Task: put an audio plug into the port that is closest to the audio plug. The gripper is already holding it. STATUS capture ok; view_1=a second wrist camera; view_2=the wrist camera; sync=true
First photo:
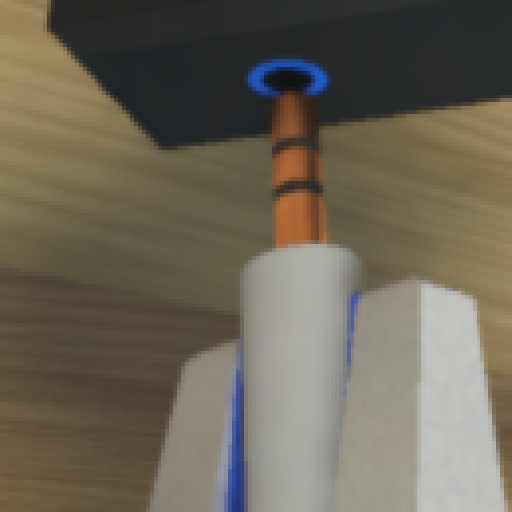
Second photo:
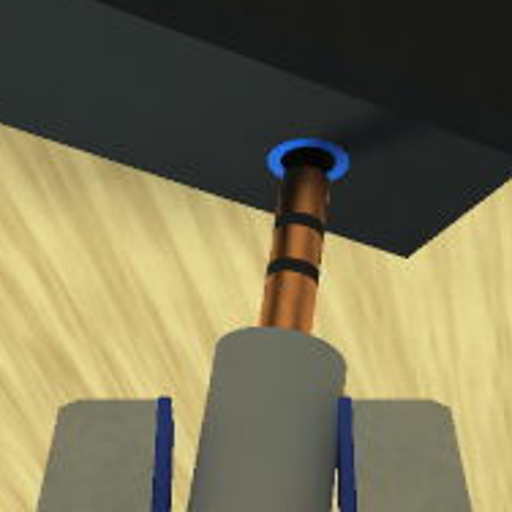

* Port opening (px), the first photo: [287, 79]
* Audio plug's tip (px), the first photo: [293, 98]
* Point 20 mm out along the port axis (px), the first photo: [276, 345]
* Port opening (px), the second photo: [308, 161]
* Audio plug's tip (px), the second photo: [307, 174]
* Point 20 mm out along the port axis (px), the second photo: [304, 437]
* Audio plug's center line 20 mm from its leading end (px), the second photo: [267, 451]
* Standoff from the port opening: 1 mm
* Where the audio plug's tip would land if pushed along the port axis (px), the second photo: [307, 157]
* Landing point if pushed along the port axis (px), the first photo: [294, 81]

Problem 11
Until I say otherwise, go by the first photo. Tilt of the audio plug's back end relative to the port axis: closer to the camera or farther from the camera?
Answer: Closer

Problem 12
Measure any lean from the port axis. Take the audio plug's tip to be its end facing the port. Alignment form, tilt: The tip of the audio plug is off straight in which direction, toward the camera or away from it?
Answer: The tip is off straight by 4° away from the camera.

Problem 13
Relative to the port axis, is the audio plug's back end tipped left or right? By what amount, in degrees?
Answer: Right, 5°

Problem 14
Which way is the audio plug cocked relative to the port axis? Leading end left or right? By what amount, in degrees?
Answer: Left, 5°

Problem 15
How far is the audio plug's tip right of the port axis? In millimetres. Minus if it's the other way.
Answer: 0
